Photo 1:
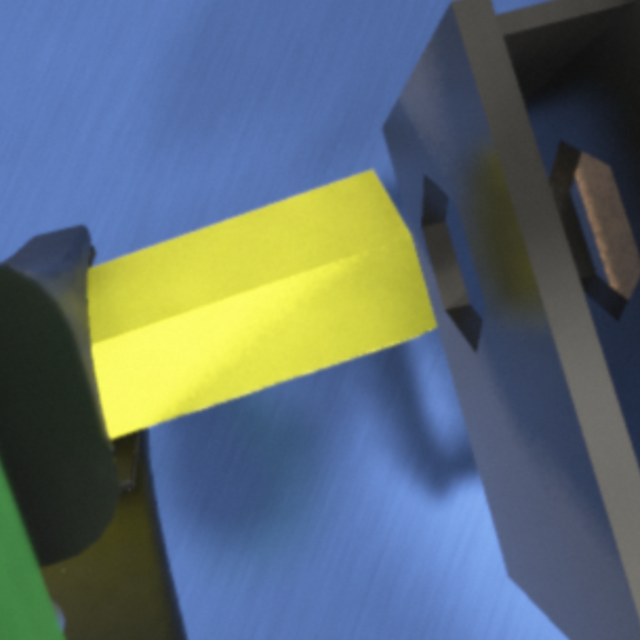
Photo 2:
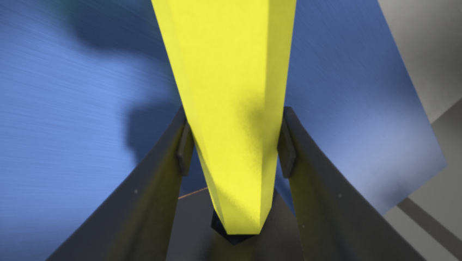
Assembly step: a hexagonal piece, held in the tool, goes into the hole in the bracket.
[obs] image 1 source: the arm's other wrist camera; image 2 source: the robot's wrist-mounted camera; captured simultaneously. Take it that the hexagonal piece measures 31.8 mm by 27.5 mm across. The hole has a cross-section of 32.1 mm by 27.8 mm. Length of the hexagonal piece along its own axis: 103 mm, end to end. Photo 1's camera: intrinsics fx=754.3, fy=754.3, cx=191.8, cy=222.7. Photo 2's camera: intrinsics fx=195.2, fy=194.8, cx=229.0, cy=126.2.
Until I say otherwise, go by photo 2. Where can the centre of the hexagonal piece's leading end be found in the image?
(242, 207)

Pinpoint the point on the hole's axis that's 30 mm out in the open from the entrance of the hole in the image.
(238, 186)

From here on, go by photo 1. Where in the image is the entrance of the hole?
(449, 261)

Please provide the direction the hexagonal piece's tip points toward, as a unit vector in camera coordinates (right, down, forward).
[0.94, -0.33, -0.06]

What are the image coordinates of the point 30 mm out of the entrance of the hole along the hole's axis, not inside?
(278, 302)

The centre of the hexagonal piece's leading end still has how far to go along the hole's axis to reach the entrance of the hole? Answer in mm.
8.2 mm

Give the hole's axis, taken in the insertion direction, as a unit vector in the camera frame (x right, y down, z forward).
[0.97, -0.24, -0.07]

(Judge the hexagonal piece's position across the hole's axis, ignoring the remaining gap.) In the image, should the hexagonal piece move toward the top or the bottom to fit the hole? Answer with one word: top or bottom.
bottom

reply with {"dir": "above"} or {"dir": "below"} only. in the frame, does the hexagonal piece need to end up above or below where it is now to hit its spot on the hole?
{"dir": "below"}

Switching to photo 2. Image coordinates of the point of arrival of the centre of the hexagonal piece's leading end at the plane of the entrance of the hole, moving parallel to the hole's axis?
(241, 214)

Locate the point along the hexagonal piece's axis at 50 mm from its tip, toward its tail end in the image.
(237, 148)

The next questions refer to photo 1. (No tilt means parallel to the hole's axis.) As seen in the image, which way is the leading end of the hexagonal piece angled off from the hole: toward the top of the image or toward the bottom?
top

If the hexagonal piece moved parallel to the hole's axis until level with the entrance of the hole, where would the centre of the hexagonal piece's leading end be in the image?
(445, 243)

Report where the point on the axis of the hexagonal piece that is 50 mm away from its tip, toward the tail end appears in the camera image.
(124, 348)

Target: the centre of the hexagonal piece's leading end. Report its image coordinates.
(397, 254)

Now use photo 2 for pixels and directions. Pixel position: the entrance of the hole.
(236, 215)
